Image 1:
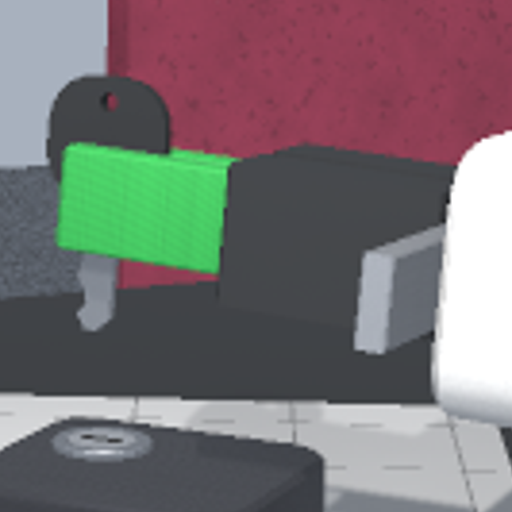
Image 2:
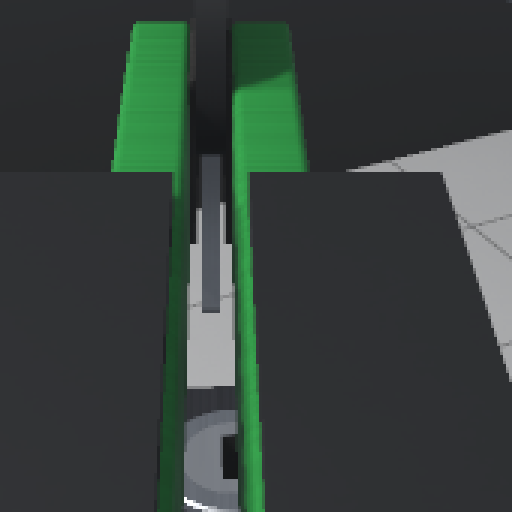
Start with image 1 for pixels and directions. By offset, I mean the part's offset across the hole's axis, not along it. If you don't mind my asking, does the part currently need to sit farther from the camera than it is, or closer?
farther
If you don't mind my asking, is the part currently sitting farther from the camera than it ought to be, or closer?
closer
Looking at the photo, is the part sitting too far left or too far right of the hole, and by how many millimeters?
Too far left, 2.6 mm
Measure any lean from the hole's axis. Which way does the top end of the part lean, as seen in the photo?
Right
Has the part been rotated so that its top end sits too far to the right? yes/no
yes
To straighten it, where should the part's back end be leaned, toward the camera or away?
It should be leaned toward the camera.
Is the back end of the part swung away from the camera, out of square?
Yes
